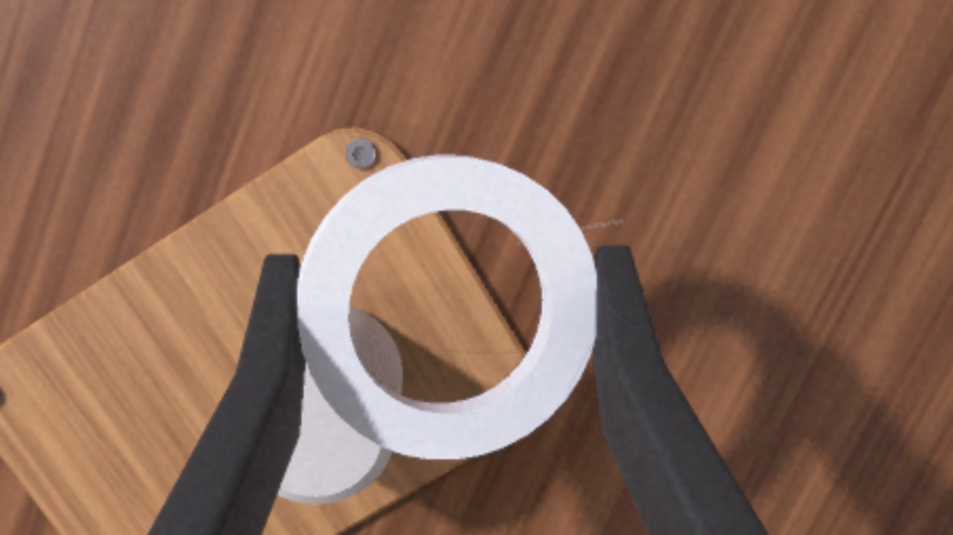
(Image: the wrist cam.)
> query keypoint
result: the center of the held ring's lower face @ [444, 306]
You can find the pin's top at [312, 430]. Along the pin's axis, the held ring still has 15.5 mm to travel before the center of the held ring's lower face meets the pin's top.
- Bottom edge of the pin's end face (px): [314, 496]
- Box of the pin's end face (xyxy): [242, 362, 382, 496]
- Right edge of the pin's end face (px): [382, 430]
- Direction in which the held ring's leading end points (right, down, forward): [-0.15, -0.29, 0.94]
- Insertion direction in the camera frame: [0.02, -0.31, 0.95]
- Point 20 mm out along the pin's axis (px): [296, 478]
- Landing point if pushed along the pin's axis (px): [444, 283]

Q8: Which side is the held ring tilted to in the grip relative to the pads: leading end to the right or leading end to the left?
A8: Left

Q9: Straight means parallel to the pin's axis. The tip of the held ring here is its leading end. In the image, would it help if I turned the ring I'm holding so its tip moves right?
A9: Yes

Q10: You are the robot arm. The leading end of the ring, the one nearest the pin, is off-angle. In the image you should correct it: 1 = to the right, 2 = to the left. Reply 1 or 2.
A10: 1

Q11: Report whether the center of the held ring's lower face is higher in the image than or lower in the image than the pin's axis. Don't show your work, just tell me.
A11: Higher

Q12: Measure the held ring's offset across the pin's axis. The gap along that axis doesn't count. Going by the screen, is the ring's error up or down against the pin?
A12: The error is up on the screen.
